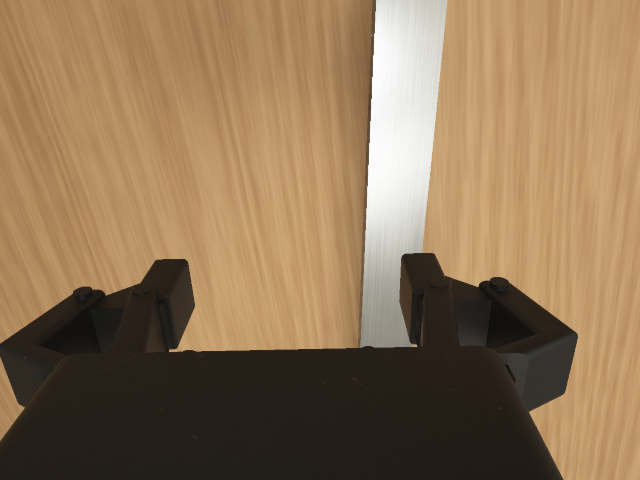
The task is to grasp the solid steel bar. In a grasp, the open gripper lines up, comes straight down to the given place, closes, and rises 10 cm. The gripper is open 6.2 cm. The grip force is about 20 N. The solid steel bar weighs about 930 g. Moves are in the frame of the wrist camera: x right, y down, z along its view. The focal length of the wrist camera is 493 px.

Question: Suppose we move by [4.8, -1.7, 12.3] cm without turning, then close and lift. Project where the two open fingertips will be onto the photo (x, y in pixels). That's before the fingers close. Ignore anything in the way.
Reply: [338, 232] and [451, 229]

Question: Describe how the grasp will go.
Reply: It's held firmly, and lifts cleanly.

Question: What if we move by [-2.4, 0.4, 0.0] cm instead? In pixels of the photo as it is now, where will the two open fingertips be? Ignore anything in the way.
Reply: [113, 296] and [320, 291]

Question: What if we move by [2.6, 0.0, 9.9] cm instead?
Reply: [295, 266] and [419, 263]

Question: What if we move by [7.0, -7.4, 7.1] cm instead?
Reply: [391, 102] and [532, 98]

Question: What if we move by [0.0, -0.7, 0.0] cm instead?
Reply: [192, 261] and [399, 256]

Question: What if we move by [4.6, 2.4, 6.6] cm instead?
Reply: [337, 327] and [481, 323]

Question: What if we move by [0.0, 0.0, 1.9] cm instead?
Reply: [207, 278] and [390, 274]

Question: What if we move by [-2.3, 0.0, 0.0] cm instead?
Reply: [113, 283] and [320, 279]

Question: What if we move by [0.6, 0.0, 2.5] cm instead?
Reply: [228, 277] and [406, 273]
